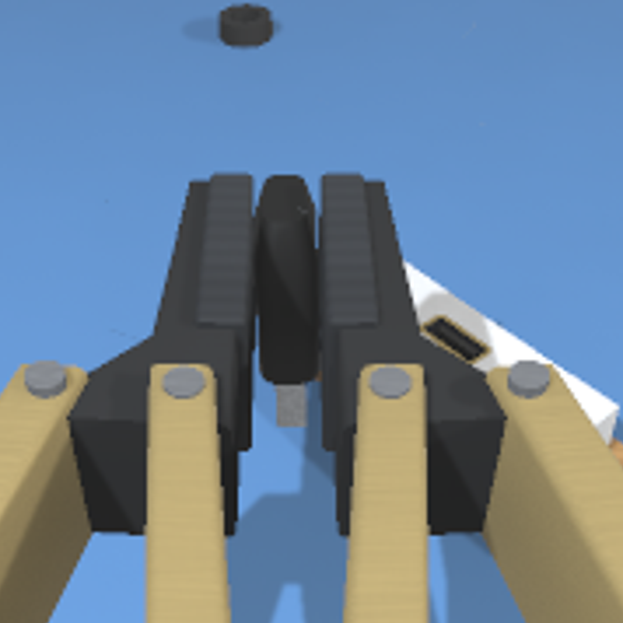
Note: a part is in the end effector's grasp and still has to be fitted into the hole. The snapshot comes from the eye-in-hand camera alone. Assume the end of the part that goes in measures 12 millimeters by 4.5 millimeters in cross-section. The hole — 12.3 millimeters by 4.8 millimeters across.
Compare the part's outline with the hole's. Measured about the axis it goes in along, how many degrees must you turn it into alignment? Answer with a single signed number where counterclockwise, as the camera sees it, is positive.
+37 degrees
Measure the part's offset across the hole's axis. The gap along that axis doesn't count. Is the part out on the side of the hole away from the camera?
No
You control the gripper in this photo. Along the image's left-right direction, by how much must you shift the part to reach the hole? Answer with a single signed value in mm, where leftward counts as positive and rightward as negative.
-27.1 mm
